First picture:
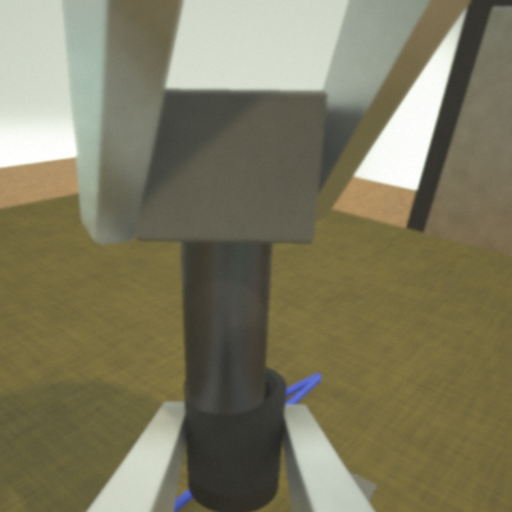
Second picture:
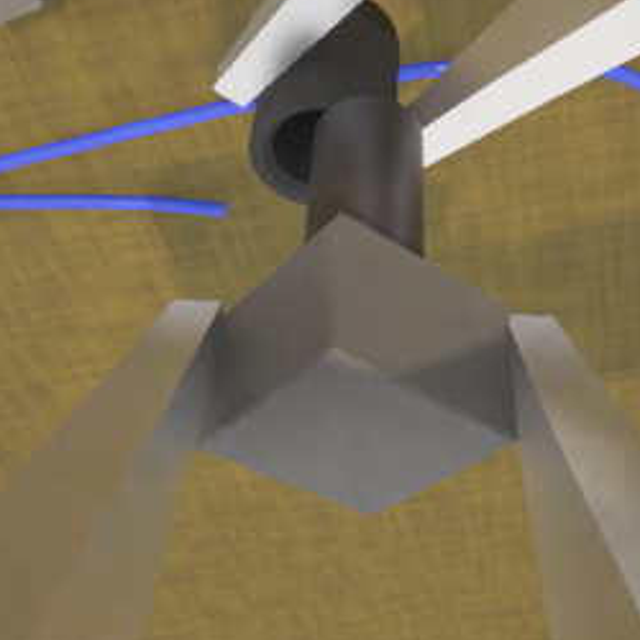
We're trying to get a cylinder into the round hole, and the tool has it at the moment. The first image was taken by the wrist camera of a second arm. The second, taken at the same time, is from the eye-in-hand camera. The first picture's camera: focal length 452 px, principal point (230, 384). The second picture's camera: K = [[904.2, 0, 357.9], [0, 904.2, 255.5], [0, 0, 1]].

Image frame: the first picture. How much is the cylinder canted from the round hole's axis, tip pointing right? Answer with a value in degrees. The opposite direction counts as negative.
0.0

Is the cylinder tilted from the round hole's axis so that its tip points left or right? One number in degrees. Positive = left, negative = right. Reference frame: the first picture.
0.0

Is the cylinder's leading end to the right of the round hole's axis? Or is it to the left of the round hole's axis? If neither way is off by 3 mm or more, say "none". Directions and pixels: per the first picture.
none

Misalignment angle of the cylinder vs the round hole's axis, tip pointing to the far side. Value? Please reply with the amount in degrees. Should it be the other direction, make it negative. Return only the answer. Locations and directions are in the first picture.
0.0

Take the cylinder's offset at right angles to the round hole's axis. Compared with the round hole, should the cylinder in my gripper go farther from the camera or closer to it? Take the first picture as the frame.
It should go farther from the camera.

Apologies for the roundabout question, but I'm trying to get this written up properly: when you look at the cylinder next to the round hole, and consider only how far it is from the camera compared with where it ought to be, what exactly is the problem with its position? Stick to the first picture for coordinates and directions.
It's too close to the camera
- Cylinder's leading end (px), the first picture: (225, 393)
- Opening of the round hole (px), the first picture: (235, 383)
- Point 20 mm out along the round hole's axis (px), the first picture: (236, 303)
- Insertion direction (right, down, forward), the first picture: [-0.01, 0.88, 0.47]
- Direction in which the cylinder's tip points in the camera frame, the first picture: [-0.01, 0.88, 0.47]
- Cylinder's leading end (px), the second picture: (368, 138)
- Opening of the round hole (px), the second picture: (322, 155)
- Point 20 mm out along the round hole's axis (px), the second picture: (314, 244)
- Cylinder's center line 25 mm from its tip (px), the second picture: (363, 255)
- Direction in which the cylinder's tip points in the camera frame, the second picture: [0.04, -0.75, 0.66]
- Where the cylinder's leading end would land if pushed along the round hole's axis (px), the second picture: (369, 128)
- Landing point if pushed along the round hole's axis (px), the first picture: (225, 403)

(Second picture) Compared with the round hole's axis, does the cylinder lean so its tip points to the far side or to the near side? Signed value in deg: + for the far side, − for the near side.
0.0
